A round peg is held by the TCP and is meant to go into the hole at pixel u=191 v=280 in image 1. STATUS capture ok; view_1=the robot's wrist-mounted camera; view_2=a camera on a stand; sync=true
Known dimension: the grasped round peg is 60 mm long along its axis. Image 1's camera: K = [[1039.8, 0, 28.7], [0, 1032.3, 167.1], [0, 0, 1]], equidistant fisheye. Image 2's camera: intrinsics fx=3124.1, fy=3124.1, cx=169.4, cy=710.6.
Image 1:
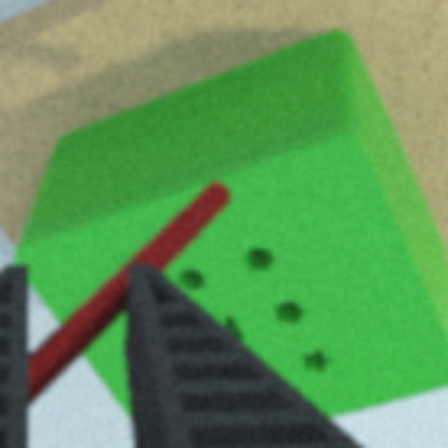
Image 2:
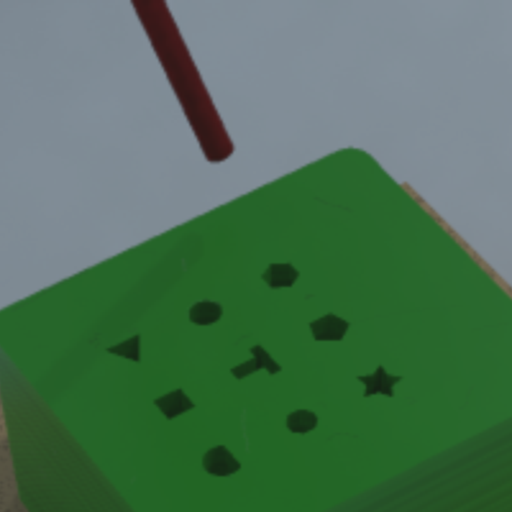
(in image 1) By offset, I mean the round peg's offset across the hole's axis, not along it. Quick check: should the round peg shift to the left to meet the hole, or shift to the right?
It should shift to the left.
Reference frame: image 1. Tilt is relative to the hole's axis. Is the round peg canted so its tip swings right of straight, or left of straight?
Right
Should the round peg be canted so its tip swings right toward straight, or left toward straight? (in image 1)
Left
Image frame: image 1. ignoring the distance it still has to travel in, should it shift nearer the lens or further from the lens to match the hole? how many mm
further from the lens, 25 mm
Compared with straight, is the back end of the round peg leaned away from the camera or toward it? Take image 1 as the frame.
Toward the camera
